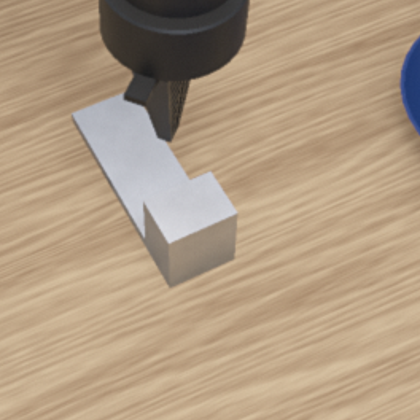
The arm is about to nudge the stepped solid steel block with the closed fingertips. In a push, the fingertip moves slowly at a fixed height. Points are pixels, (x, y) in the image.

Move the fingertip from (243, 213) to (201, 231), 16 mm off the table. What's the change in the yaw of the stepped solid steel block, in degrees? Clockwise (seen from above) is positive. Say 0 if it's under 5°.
21
